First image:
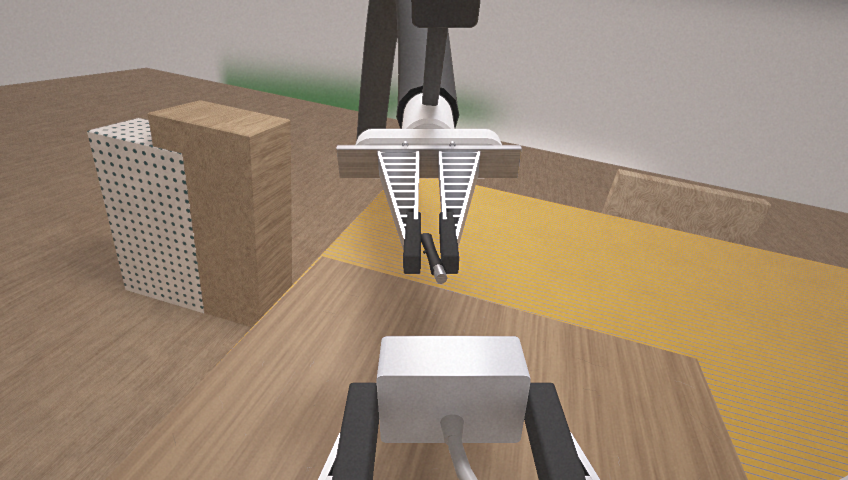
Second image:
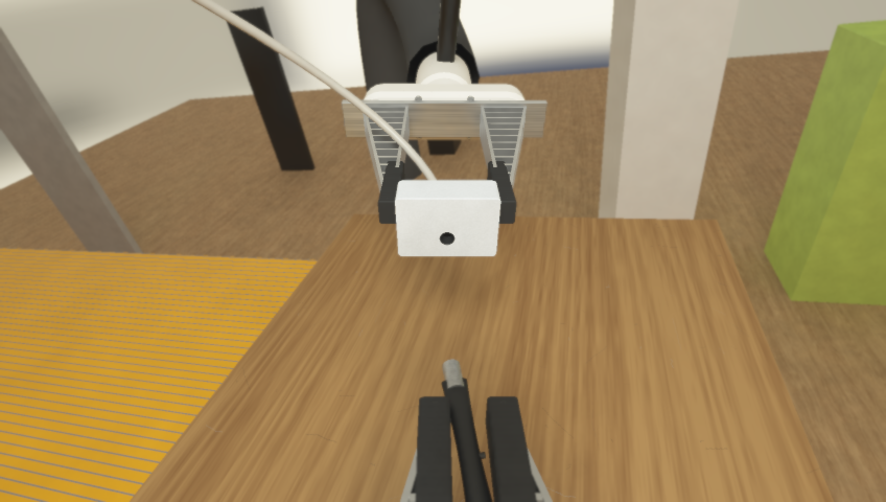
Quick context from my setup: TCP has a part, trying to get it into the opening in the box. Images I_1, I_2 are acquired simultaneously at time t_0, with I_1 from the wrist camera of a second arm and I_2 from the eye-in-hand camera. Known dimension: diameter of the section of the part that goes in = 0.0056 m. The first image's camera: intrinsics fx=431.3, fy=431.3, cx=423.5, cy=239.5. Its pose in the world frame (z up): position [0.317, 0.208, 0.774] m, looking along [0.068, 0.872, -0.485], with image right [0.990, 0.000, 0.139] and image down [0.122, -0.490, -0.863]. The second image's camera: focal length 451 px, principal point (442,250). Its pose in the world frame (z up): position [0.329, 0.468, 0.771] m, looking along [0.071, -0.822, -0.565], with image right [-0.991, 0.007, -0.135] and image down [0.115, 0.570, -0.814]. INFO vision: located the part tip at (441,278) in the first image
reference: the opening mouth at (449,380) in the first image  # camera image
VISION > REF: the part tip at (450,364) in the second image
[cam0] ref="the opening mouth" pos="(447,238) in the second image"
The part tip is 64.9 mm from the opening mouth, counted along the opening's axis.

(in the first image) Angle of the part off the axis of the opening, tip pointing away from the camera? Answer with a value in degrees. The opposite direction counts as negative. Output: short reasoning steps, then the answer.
Tip at (441,278)
50 mm back along its center line: (425,236)
If it were straight, that would be at (438,228)
The difference has a component of 5.7 px away from the camera
At about 1.56 px/mm, that's 5.7 / 1.56 = 3.7 mm
Its back end leans asin(3.7 / 50) = 4° that way, so its tip points toward the camera
So: -4

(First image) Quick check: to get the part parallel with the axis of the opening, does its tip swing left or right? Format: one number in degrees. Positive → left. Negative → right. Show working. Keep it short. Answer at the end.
Tip at (441,278)
50 mm back along its center line: (425,236)
If it were straight, that would be at (438,228)
The difference has a component of 13.7 px left
At about 1.76 px/mm, that's 13.7 / 1.76 = 7.8 mm
Its back end leans asin(7.8 / 50) = 9° that way, so its tip points right
So: 9

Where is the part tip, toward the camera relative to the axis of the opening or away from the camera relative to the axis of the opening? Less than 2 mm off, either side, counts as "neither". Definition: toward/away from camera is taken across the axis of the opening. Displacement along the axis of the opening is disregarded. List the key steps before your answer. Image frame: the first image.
The first image: tip at (441,278), opening at (449,380)
The second image: tip at (450,364), opening at (447,238)
Let g be the gap along the axis, d the offset away from the first image's camera, and s the offset to the right in the first image
s ≈ -0.4 mm
In the first image it looks 45.0 mm out along the axis: 0.74 g - 0.68 d = 45.0
In the second image it looks 39.1 mm out along the axis: 0.55 g + 0.83 d - 0.09 s = 39.1
Solving: g = 64.7 mm, d = 4.2 mm
So: away
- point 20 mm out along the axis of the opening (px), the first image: (446,338)
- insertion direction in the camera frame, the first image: [0.00, 0.49, -0.87]
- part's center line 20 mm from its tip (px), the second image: (462,424)
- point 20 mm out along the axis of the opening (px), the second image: (448,267)
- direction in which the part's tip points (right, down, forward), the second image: [-0.16, -0.63, 0.76]
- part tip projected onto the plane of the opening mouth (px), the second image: (447,246)
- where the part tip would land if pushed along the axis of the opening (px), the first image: (448,389)
